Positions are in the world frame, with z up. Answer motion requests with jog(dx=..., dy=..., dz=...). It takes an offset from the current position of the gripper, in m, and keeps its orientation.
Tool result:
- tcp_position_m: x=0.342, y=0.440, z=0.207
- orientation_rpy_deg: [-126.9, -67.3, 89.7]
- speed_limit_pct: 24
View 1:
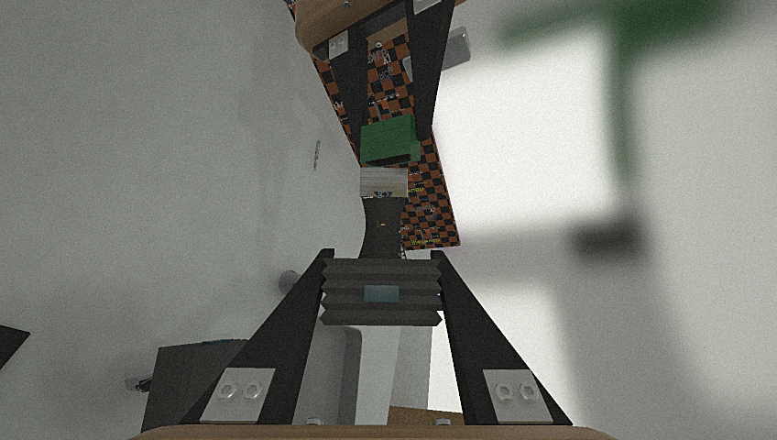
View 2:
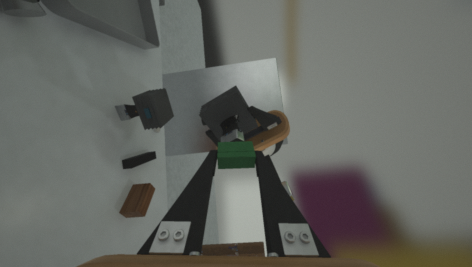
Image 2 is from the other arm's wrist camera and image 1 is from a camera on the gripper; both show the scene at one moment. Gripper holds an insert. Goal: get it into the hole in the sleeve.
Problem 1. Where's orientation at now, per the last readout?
[-126.9, -67.3, 89.7]
